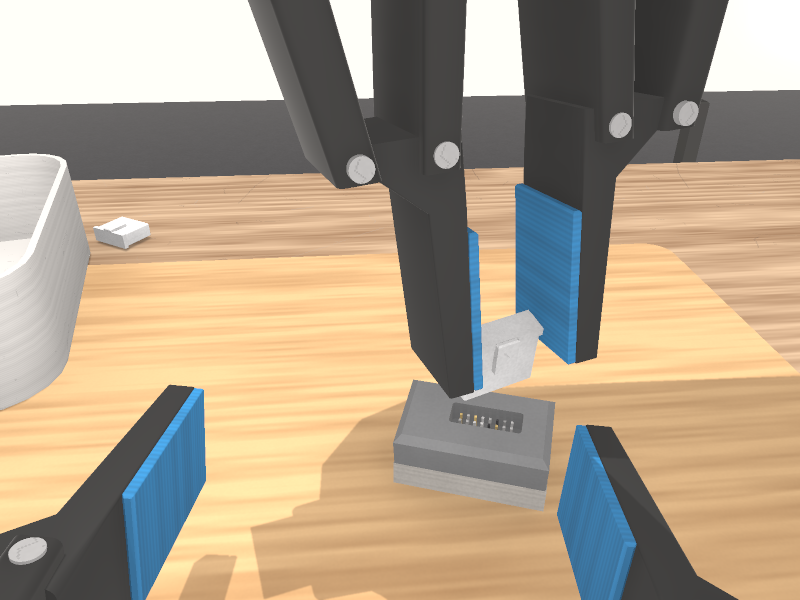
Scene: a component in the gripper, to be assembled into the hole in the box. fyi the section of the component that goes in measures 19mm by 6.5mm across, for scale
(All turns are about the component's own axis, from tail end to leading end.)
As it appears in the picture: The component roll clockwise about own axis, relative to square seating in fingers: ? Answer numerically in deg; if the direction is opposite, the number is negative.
-4
